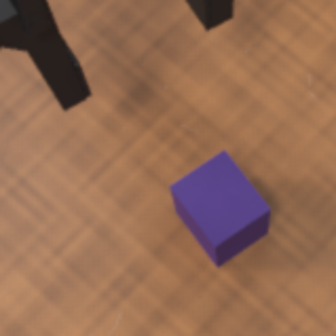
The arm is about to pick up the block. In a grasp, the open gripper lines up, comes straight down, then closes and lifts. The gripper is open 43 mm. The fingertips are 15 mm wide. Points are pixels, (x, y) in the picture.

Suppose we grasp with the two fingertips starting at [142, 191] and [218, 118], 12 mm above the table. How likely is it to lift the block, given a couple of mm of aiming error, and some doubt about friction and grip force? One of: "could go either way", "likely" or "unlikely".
unlikely
